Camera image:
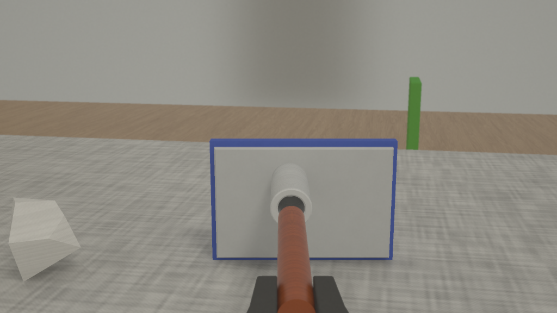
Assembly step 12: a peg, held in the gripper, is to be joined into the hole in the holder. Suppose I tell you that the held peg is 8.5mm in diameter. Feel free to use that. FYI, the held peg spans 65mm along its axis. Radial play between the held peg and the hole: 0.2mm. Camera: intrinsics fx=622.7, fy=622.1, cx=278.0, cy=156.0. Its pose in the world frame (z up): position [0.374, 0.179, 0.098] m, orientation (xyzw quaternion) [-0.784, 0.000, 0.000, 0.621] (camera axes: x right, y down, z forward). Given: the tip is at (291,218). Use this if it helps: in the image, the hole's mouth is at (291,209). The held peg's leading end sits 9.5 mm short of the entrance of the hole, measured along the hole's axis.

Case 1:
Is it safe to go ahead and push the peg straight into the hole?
Yes. It's lined up and straight, so guide it straight in.

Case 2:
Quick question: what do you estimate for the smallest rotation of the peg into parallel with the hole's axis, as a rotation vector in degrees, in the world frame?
[0, 0, 0]

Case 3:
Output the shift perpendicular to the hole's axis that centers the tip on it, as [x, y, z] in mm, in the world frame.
[0.2, 0.0, 0.1]

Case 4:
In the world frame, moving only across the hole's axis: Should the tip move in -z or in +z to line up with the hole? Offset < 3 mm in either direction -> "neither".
neither
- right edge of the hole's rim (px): (304,208)
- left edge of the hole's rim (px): (277,209)
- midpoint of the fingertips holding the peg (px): (295,285)
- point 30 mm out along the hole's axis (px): (293,241)
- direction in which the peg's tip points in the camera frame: [0.00, -0.23, 0.97]
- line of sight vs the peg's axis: 19°
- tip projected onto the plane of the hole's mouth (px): (290,209)
